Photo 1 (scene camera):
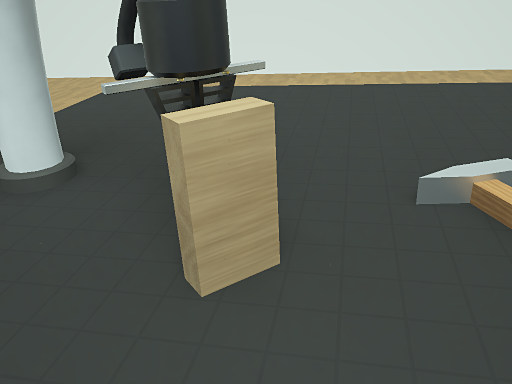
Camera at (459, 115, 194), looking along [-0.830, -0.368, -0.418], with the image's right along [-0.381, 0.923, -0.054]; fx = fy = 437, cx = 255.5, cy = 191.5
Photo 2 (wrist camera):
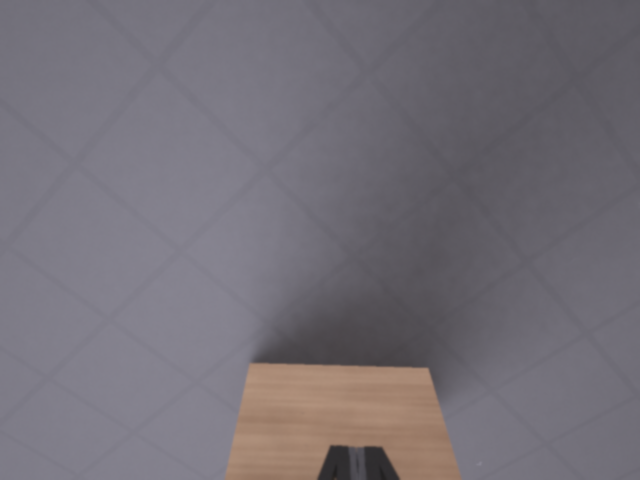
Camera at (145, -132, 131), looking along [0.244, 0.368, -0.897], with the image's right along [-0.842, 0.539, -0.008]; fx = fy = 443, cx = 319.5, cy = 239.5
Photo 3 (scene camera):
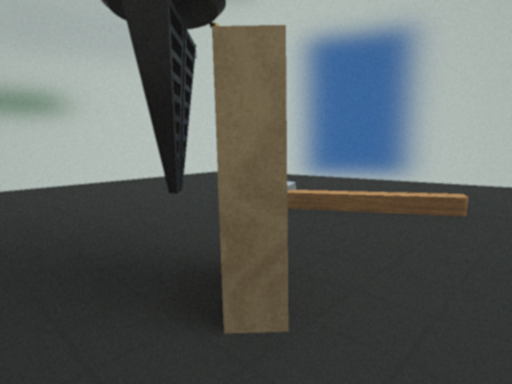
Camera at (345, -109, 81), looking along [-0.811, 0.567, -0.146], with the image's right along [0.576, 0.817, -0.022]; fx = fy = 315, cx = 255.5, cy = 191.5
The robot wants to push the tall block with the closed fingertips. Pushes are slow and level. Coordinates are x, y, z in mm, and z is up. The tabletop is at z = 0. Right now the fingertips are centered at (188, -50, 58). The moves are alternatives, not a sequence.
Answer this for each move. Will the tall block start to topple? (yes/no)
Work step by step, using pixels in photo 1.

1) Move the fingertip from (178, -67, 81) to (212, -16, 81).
Center of mass: (226, 196)
Path: (187, 151) to (225, 173)
The push is 81 mm up, and the edge of the base is 14 mm past the center of mass.
Tipping takes table friction over about 0.2, and most tables have more.
Answer: yes

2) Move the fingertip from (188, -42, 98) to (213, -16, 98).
Center of mass: (226, 196)
Path: (207, 136) to (223, 150)
The push is 98 mm up, and the edge of the base is 16 mm past the center of mass.
Tipping takes table friction over about 0.2, and most tables have more.
Answer: yes
